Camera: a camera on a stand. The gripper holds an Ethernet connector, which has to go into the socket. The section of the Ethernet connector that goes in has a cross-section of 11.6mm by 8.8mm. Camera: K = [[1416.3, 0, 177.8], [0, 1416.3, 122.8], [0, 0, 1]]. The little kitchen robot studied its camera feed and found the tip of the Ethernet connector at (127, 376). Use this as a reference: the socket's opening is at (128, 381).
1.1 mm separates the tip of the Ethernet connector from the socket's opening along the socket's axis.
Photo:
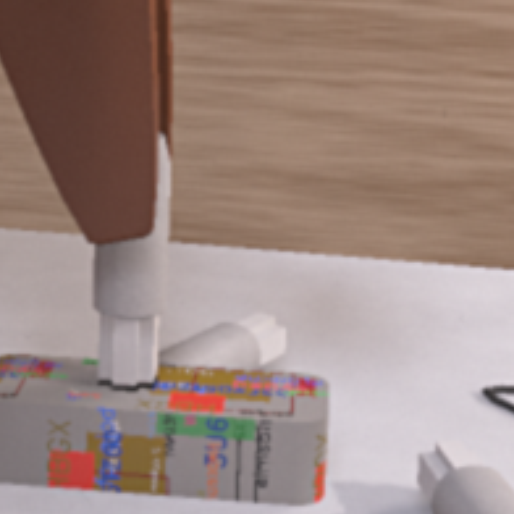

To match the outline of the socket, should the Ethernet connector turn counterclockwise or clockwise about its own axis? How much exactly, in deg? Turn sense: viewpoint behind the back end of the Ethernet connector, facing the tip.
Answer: 0°

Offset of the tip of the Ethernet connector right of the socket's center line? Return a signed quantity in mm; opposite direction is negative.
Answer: 0
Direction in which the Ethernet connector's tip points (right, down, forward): [-0.03, 0.98, 0.19]
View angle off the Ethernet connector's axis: 69°
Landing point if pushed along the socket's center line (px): (127, 381)
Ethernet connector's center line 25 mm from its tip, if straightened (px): (130, 262)
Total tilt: 0°
